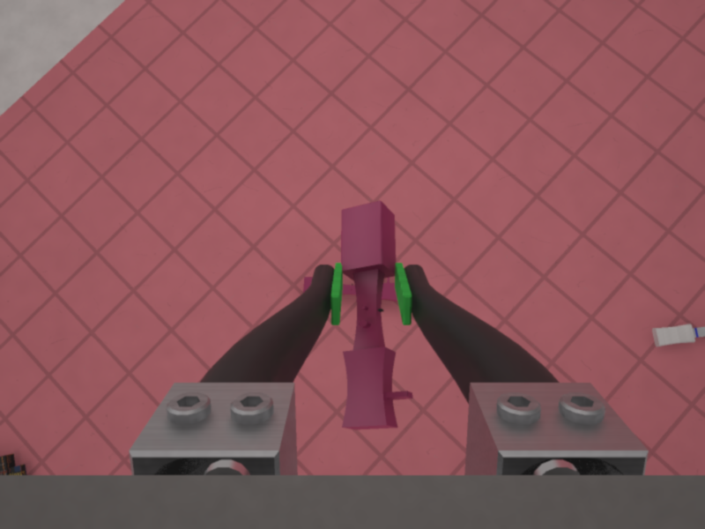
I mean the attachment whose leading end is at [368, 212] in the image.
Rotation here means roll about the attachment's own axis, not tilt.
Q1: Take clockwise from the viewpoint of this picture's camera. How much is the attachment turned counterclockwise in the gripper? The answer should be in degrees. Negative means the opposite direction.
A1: 27
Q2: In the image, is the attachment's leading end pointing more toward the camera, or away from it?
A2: Away
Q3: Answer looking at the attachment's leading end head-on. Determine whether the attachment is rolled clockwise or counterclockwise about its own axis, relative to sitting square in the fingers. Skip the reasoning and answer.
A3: Clockwise
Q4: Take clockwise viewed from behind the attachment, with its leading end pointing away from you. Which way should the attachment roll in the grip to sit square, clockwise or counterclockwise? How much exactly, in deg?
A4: Clockwise, 27 degrees
